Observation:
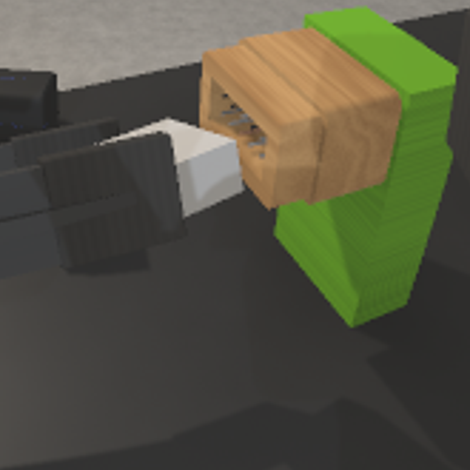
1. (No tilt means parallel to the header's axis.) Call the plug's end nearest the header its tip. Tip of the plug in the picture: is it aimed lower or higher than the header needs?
higher
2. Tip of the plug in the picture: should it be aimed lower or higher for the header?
lower
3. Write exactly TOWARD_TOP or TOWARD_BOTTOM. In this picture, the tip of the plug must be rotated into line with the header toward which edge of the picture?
TOWARD_BOTTOM
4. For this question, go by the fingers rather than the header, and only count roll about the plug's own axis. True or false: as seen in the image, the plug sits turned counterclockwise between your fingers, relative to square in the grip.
False
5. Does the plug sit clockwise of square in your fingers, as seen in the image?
Yes
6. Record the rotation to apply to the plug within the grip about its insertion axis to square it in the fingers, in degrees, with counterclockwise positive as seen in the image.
+8°
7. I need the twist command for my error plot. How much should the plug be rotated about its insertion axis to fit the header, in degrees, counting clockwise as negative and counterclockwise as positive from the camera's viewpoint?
-18°
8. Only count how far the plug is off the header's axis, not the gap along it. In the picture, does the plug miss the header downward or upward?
It misses downward in the picture.
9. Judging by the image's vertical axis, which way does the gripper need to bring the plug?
Up
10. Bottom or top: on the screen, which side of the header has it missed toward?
bottom
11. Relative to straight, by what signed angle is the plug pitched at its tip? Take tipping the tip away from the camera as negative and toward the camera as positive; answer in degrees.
-8°
